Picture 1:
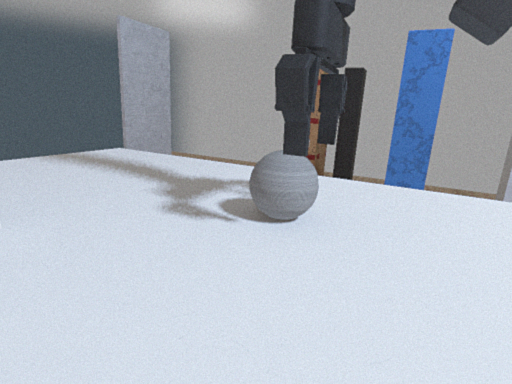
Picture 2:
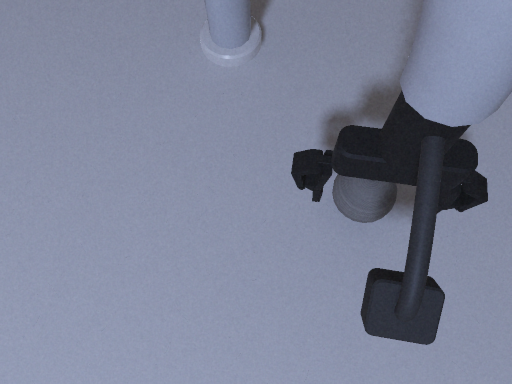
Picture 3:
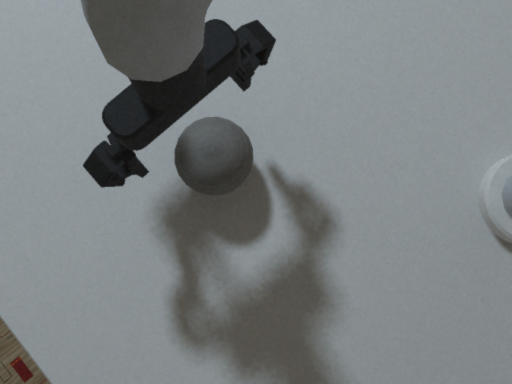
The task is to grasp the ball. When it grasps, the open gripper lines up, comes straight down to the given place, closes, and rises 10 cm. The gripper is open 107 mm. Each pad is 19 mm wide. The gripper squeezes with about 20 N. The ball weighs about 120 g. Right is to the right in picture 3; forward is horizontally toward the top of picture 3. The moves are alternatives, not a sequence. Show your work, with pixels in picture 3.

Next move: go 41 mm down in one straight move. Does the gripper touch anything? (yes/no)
Path of the gripper's tip: (189, 123) to (194, 134)
Height above the table: 77 mm to 36 mm
Nothing is in the way.
Answer: no

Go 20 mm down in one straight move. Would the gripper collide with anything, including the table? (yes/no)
Path of the gripper's tip: (189, 123) to (192, 129)
Height above the table: 77 mm to 58 mm
Nothing is in the way.
Answer: no

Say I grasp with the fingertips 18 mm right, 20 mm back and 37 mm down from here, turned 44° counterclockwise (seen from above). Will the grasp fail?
Open fingertips: (208, 212) and (218, 98)
Their height above the table: 41 mm
Way in: clear.
The fingers overlap it by 32 mm from their tips.
Width at the pads: 71 mm
Once gripped, the pads press on it about 10° from head-on.
Weight: about 120 g
Center of mass: (213, 156), 0 mm horizontally from the middle of where it's gripped
The pads can hold that.
Answer: No

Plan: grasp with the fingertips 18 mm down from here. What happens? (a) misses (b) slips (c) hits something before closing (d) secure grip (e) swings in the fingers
Open fingertips: (146, 167) and (237, 90)
Their height above the table: 59 mm
Way in: clear.
The fingers overlap it by 9 mm from their tips.
They meet a corner or a slope.
That's too steep for friction to hold.
Answer: b

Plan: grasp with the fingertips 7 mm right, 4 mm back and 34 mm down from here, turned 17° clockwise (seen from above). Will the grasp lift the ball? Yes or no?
Open fingertips: (147, 160) and (254, 113)
Their height above the table: 43 mm
Way in: clear.
The fingers overlap it by 28 mm from their tips.
Width at the pads: 67 mm
Once gripped, the pads press on it about 20° from head-on.
Weight: about 120 g
Center of mass: (213, 156), 20 mm horizontally from the middle of where it's gripped
The pads can hold that.
Answer: Yes

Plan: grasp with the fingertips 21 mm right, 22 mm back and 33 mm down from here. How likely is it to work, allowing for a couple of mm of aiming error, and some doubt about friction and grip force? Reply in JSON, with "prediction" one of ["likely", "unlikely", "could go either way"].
Open fingertips: (171, 194) and (259, 118)
Their height above the table: 45 mm
Way in: clear.
The fingers overlap it by 28 mm from their tips.
Width at the pads: 69 mm
Once gripped, the pads press on it about 10° from head-on.
Weight: about 120 g
Center of mass: (213, 156), 3 mm horizontally from the middle of where it's gripped
The pads can hold that.
Answer: {"prediction": "likely"}
